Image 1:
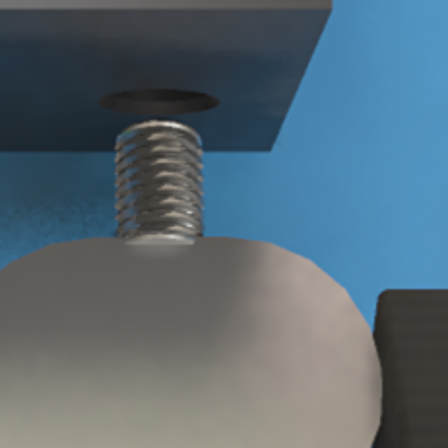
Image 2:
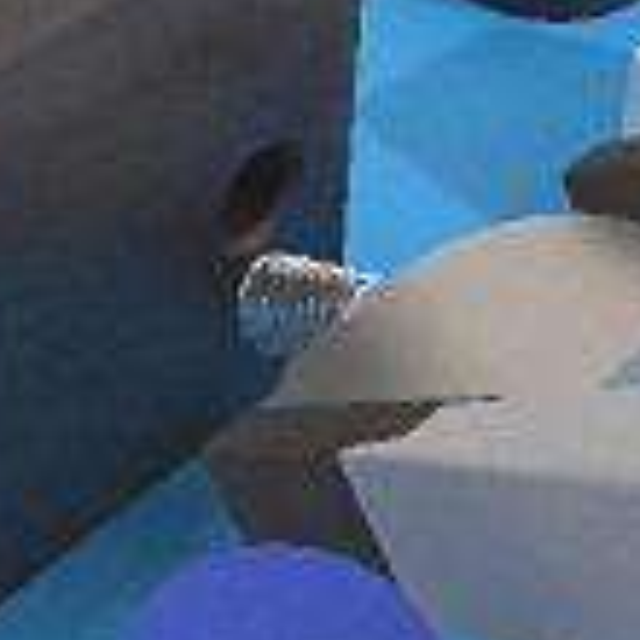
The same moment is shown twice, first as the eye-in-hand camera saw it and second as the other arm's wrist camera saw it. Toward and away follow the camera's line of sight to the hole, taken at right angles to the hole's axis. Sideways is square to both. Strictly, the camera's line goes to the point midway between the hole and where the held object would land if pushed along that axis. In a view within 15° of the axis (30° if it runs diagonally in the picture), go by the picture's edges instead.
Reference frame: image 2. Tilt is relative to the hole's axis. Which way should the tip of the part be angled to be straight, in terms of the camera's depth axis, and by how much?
Toward the camera, 16°
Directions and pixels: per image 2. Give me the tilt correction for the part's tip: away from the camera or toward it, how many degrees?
Toward the camera, 16°
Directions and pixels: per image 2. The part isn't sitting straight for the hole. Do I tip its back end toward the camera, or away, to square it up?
Away
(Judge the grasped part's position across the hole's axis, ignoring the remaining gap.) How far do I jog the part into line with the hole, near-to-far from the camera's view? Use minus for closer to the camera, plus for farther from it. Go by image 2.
-9.3 mm
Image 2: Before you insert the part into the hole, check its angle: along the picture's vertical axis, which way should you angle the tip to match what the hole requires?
Up
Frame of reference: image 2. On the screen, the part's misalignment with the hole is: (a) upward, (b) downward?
(b) downward
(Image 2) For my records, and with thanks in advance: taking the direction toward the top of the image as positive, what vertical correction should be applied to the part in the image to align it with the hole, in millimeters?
+7.9 mm
